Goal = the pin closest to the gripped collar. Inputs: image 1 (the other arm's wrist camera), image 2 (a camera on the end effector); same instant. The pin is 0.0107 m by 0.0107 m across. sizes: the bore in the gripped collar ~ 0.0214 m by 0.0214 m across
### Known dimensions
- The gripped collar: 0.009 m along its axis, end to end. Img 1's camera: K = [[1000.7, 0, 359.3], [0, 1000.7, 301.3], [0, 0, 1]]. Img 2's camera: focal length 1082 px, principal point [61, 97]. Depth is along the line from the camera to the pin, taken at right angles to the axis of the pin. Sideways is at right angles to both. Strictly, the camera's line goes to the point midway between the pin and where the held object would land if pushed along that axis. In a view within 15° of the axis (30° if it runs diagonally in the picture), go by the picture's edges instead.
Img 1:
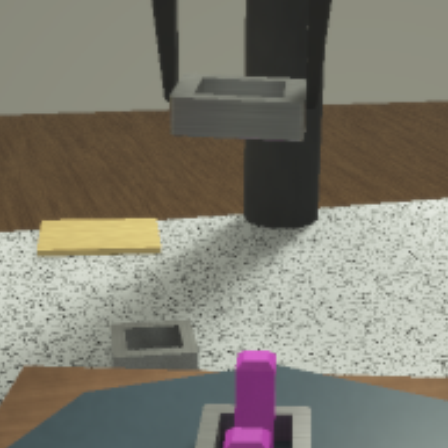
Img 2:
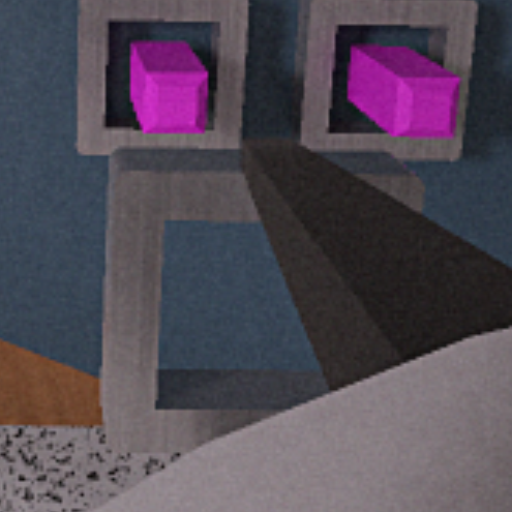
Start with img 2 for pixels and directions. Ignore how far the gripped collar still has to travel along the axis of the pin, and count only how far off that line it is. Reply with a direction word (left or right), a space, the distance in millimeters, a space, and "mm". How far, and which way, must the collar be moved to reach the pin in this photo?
right 2.3 mm
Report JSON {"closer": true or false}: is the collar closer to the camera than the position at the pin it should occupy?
{"closer": false}
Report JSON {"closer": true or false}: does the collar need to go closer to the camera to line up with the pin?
{"closer": true}
